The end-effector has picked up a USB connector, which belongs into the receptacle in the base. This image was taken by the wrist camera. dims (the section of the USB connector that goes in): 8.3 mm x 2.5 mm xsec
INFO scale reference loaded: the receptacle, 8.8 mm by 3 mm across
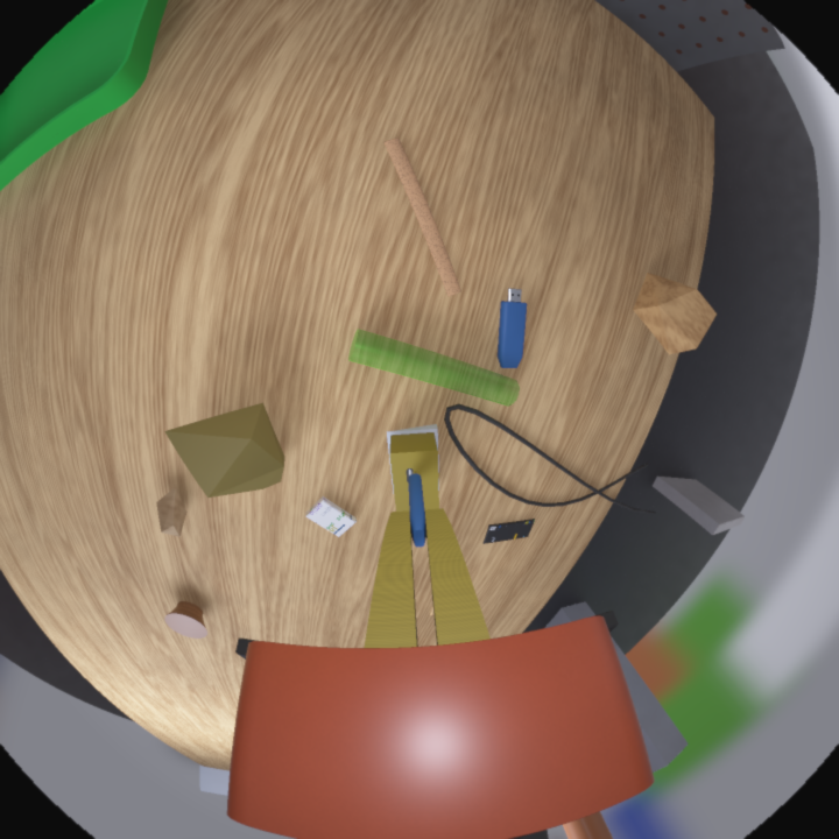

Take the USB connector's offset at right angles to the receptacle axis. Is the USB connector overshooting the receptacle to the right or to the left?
right
